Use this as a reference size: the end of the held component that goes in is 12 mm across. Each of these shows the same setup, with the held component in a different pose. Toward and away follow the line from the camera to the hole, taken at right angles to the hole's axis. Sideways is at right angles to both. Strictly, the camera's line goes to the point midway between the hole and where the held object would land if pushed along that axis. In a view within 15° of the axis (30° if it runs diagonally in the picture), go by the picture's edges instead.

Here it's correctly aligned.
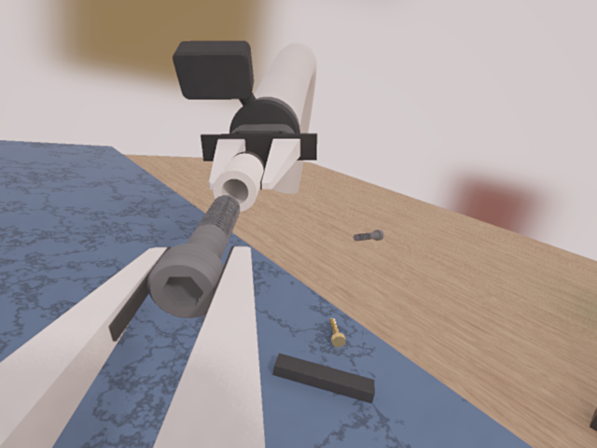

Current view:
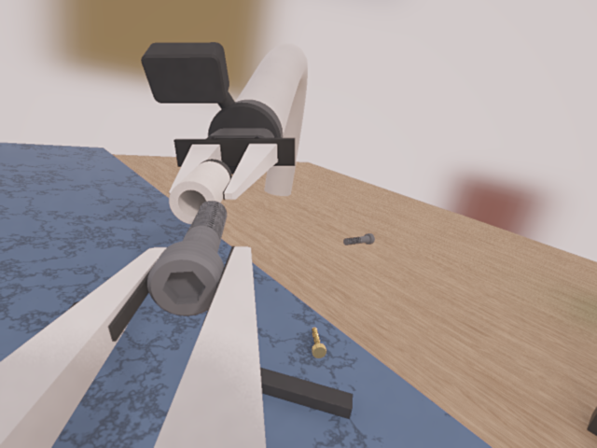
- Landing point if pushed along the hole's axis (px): (218, 204)
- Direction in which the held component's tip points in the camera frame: [-0.11, -0.35, 0.93]

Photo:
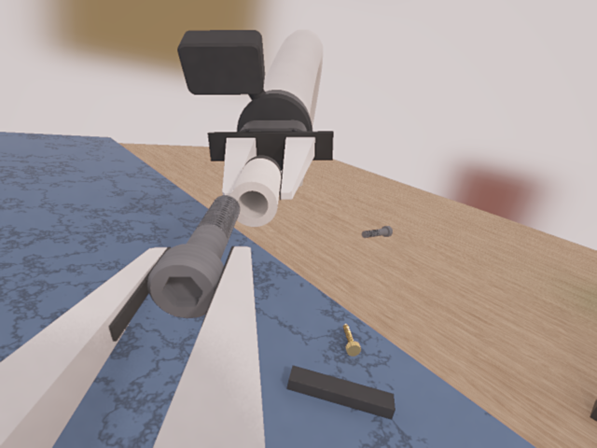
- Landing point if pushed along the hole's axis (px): (227, 205)
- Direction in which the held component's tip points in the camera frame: [-0.01, -0.40, 0.91]
